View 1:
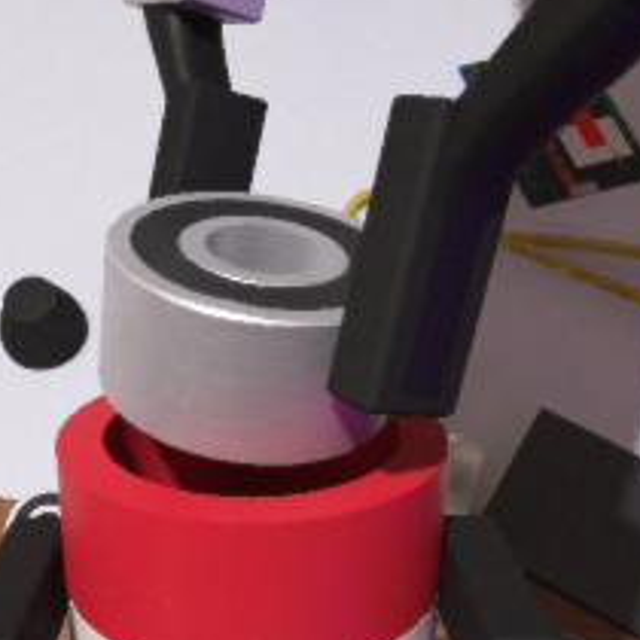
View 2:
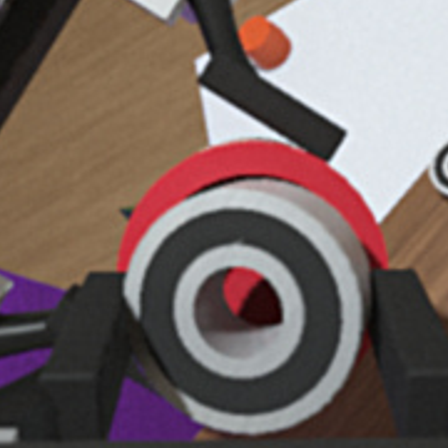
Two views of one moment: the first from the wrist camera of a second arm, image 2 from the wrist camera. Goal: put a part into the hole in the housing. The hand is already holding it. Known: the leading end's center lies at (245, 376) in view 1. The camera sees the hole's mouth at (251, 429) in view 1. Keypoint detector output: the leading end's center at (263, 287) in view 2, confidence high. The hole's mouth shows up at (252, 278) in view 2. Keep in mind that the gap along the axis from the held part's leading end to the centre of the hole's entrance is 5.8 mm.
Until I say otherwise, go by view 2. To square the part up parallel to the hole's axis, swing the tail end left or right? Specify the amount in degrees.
Right, 13.4 degrees

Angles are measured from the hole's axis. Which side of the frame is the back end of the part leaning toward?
Left

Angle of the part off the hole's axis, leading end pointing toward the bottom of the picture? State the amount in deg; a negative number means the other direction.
-0.6

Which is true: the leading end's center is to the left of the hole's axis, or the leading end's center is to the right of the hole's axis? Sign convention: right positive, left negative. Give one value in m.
+0.002

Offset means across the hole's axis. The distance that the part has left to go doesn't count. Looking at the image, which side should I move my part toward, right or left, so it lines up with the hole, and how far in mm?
Left, 2 mm
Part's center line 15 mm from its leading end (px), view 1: (263, 253)
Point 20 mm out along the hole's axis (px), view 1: (250, 253)
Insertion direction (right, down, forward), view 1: [0.01, 0.95, 0.33]
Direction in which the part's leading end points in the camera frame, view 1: [-0.12, 0.86, 0.50]
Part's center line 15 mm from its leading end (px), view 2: (238, 311)
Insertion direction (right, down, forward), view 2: [0.00, -0.03, 1.00]
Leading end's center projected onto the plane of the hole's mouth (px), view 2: (262, 279)
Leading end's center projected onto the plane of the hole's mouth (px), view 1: (246, 424)
